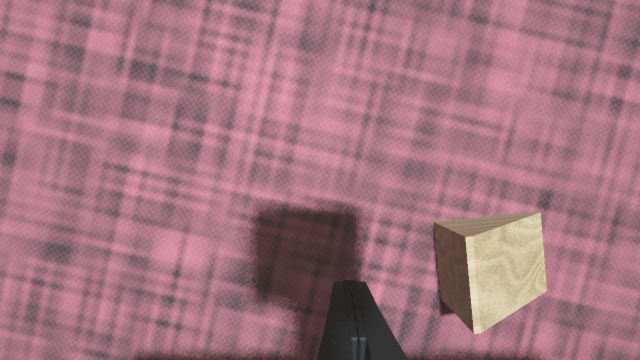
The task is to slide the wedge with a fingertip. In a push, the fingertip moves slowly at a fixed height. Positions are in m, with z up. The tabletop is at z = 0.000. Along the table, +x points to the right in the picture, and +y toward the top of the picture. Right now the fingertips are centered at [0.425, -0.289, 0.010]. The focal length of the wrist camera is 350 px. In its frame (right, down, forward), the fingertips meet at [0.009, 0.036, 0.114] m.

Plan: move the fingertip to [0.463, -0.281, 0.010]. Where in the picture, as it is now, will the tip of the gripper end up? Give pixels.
[466, 267]

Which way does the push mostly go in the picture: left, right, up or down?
right

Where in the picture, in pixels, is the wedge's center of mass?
[487, 263]

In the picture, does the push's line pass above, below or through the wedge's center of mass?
Through it

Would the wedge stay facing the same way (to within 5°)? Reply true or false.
true
